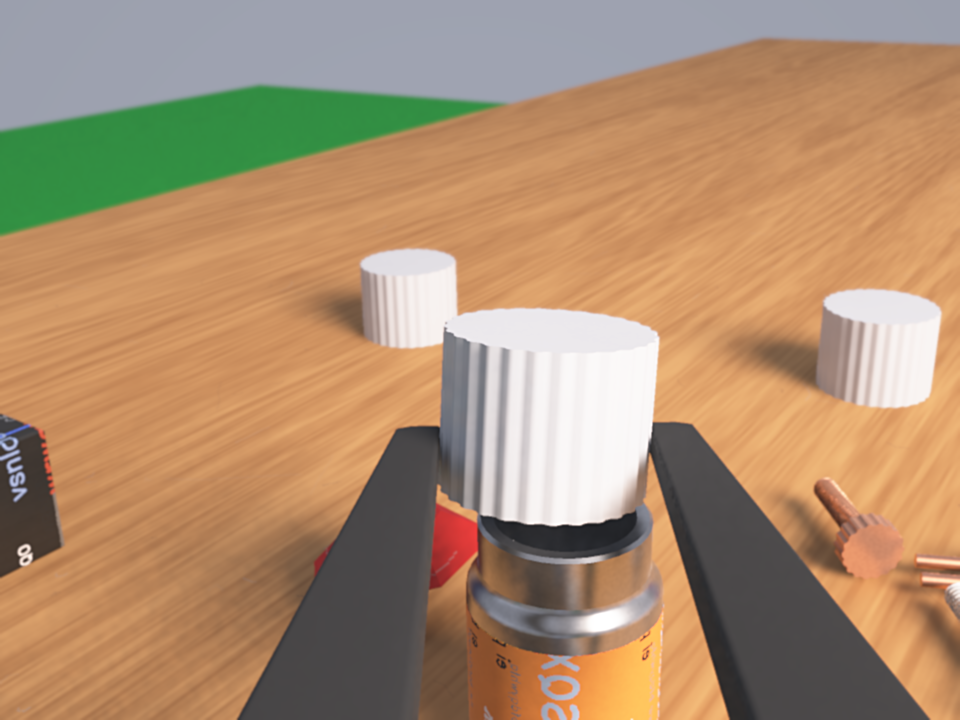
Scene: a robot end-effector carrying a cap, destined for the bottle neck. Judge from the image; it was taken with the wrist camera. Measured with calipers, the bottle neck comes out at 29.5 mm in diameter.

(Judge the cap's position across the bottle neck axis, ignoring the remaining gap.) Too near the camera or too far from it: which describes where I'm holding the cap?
Too far from it.

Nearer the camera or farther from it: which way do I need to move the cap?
Nearer the camera.

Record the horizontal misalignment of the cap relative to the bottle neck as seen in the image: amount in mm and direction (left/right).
3.9 mm left

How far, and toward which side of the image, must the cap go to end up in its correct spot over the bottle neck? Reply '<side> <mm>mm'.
right 3.9mm

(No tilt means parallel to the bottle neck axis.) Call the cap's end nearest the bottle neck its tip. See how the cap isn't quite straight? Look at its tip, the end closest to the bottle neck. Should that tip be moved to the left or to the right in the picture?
Right

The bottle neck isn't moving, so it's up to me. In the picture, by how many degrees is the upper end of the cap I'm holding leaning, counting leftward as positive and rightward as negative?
-3°

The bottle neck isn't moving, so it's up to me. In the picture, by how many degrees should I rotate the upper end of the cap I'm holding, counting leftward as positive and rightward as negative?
3°

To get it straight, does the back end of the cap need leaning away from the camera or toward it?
Toward the camera

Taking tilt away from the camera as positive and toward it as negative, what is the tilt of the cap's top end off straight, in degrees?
+8°
